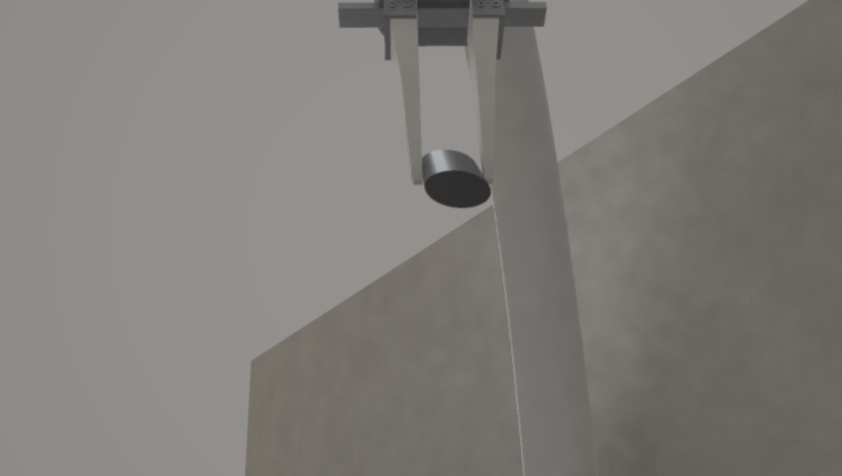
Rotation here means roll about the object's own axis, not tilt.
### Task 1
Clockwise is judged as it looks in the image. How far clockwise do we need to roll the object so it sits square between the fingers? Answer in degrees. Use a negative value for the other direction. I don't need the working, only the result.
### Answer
-8

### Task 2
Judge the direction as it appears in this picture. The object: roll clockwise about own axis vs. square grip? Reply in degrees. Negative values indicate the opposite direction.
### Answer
8

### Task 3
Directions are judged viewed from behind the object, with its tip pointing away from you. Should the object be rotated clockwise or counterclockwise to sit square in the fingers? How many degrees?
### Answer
clockwise, 8 degrees

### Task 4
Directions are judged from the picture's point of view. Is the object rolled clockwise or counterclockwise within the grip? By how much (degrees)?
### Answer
clockwise, 8 degrees
